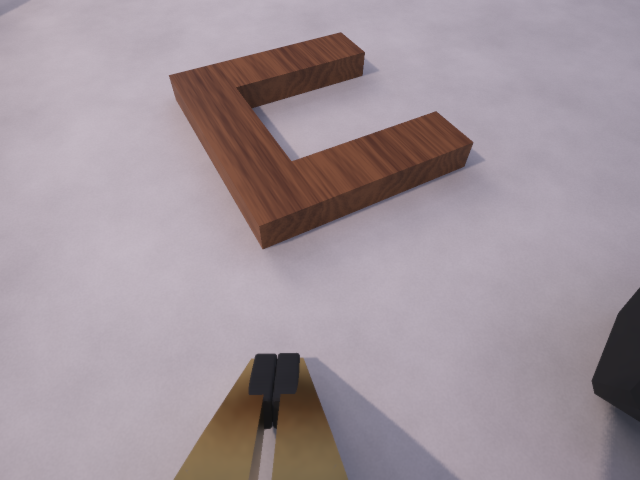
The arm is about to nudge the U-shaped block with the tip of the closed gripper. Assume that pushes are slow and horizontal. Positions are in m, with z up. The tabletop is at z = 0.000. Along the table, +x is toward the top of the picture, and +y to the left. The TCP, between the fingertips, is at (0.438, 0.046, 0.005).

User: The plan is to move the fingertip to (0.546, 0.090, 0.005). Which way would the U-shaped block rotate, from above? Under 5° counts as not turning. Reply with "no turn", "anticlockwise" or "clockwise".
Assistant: no turn

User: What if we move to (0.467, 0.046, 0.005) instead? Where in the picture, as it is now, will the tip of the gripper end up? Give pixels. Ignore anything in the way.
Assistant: (282, 287)
